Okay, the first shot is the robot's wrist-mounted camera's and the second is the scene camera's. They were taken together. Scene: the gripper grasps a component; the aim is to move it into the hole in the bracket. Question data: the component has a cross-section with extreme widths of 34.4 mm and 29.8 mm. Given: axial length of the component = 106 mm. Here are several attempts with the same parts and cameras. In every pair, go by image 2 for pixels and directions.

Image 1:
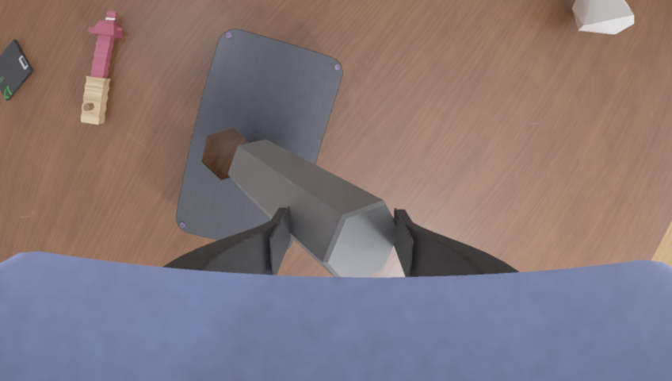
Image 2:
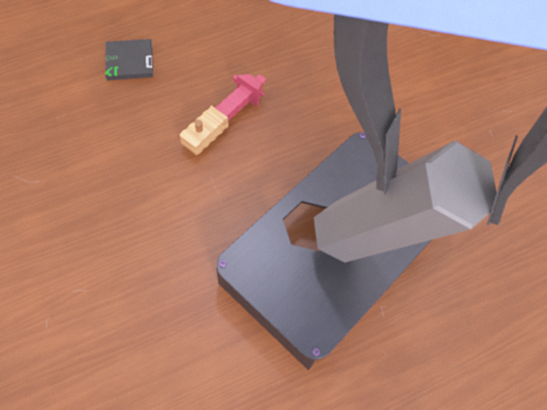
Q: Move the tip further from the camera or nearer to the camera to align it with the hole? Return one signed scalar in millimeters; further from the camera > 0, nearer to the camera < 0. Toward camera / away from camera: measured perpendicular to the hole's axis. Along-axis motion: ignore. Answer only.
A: 7
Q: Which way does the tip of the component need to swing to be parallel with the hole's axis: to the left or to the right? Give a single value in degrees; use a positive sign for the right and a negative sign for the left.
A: 20
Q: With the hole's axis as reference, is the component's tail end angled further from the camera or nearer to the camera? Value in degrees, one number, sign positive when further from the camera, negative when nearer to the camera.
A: -9
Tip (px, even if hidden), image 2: (339,231)
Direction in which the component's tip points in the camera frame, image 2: [-0.32, 0.21, 0.93]

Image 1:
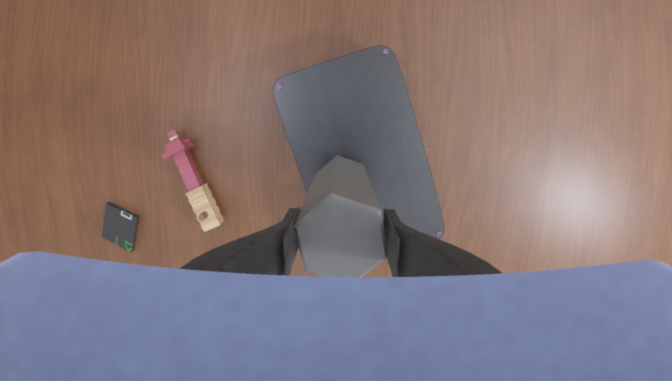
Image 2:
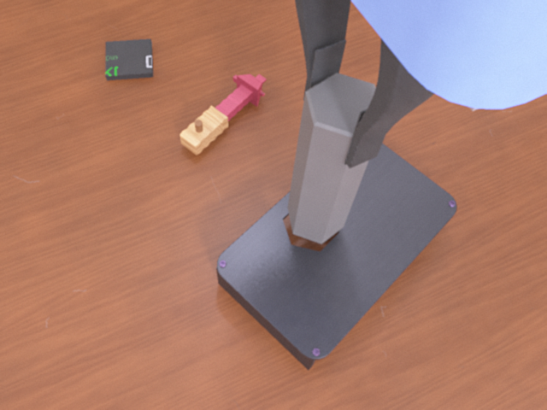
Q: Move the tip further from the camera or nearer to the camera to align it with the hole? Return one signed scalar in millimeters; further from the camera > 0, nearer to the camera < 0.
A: -2
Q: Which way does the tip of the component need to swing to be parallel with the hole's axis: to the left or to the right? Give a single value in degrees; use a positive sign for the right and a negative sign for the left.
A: 0
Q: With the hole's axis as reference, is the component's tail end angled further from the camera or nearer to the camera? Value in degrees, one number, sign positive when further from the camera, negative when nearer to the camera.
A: 0
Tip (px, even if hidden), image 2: (315,218)
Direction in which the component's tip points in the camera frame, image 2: [-0.04, 0.46, 0.89]

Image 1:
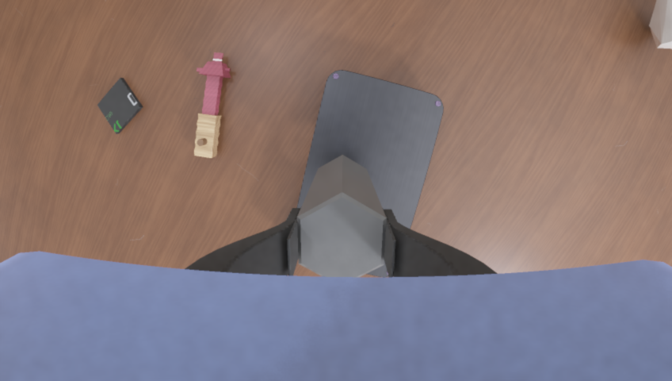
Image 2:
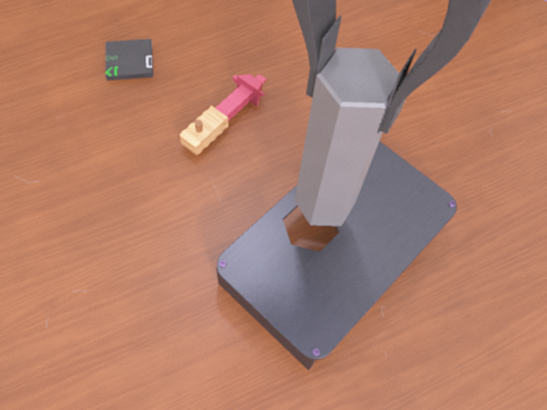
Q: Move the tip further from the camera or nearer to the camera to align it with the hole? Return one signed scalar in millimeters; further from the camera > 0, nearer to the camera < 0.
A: -6
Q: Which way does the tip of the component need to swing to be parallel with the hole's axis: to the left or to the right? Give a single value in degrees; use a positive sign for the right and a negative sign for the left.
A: 0
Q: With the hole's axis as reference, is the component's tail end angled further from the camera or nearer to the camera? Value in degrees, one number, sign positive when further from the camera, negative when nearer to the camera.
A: 0
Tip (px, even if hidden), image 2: (324,202)
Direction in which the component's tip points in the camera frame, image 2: [-0.04, 0.46, 0.89]

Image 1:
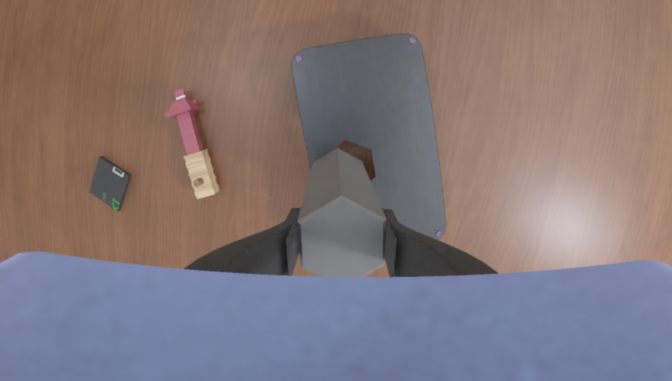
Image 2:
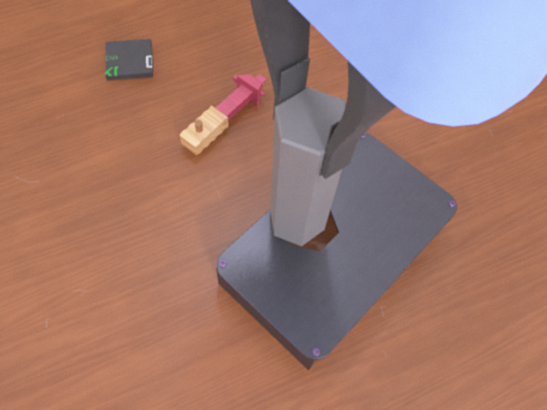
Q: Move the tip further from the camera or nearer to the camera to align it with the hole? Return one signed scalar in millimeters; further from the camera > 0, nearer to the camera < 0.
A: -1
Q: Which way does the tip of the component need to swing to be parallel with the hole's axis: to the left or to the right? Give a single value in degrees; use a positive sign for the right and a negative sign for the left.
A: -1
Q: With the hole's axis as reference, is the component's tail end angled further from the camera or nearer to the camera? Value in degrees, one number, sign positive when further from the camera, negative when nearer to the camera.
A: -3
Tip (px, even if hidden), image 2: (296,219)
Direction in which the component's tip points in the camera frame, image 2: [-0.02, 0.41, 0.91]
